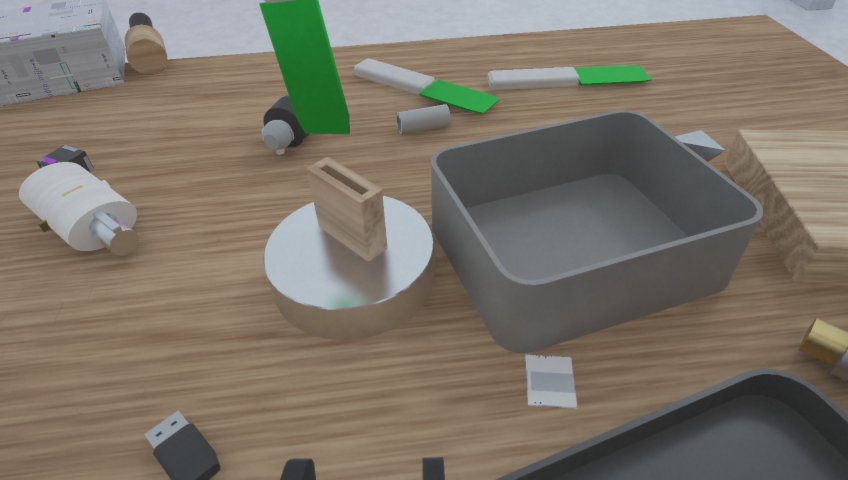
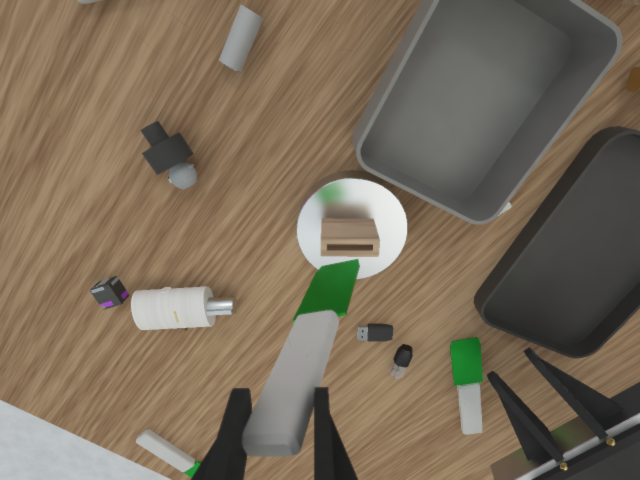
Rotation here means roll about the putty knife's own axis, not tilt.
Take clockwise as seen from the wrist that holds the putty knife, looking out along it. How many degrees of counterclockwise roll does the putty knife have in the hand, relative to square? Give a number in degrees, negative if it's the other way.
+19
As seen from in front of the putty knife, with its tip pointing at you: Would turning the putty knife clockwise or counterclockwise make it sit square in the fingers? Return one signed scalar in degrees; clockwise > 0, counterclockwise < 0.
-19
